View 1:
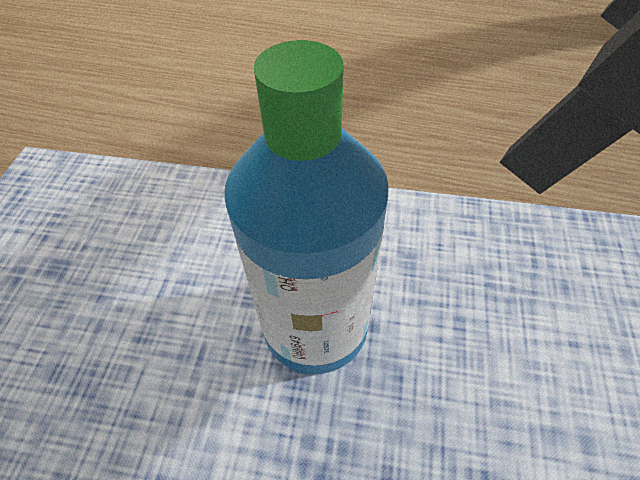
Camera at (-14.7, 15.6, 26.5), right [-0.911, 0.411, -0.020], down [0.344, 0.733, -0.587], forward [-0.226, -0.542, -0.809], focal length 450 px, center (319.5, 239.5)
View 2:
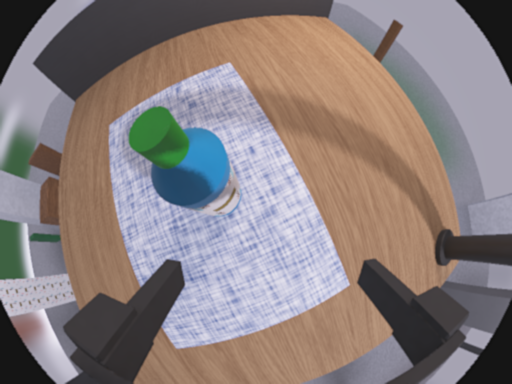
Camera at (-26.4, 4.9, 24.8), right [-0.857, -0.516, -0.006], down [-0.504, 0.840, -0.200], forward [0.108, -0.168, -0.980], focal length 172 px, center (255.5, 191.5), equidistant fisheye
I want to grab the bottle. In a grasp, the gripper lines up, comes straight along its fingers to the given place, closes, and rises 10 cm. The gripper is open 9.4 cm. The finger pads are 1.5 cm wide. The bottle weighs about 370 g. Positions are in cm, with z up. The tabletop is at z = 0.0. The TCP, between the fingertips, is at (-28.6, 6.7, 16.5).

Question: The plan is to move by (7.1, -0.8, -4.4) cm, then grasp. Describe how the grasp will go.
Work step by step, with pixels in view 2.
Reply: Open fingertips: (148, 200) and (257, 205)
Their height above the table: 12.1 cm
Way in: clear.
The fingers overlap it by 1.4 cm from their tips.
They meet a corner or a slope.
That's too steep for friction to hold.
Answer: It slips out as the fingers close.

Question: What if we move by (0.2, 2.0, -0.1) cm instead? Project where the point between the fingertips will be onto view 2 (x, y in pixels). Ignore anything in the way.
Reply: (251, 307)

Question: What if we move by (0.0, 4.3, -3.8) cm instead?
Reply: (239, 309)
